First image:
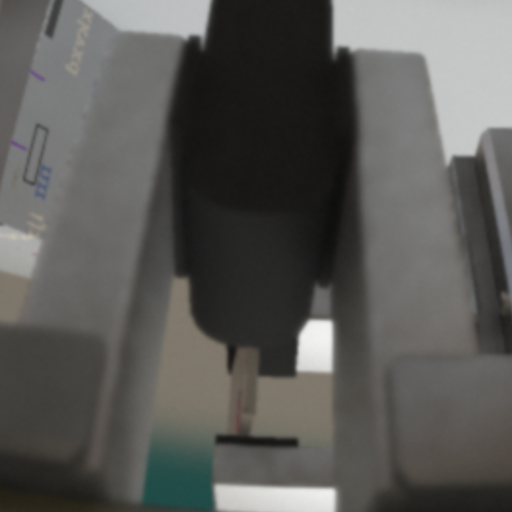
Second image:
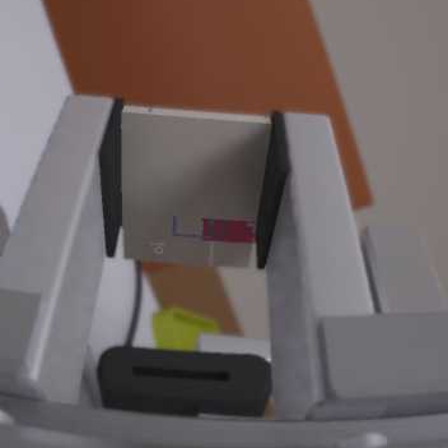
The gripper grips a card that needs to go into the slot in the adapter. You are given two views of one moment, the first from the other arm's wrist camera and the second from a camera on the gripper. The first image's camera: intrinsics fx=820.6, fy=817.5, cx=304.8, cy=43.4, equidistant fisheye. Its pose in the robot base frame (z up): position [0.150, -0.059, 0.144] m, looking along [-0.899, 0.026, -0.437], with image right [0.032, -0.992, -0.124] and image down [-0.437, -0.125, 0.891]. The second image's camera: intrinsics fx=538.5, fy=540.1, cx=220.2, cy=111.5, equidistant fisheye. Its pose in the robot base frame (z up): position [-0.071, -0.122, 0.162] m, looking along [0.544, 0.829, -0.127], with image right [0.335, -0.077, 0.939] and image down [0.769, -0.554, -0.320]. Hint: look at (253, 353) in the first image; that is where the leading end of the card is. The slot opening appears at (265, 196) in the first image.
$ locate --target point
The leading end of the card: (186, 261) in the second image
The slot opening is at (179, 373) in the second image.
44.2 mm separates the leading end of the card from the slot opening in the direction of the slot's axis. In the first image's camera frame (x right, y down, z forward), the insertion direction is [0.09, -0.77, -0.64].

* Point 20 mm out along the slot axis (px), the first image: (259, 278)
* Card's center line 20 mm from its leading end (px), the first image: (239, 400)
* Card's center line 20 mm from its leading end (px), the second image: (192, 175)
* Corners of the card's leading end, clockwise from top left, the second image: (125, 252), (248, 261), (248, 269), (123, 259)
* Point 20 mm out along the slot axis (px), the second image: (182, 330)
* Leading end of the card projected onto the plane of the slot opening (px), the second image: (179, 373)
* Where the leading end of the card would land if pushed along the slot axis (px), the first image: (265, 196)
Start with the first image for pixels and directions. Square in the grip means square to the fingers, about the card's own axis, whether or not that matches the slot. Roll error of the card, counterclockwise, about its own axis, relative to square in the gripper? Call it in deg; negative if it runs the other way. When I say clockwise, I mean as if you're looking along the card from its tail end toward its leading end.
0.0
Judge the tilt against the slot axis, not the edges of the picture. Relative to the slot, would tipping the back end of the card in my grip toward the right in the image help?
Yes
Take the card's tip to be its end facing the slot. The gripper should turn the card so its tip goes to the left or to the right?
So the tip goes to the left.
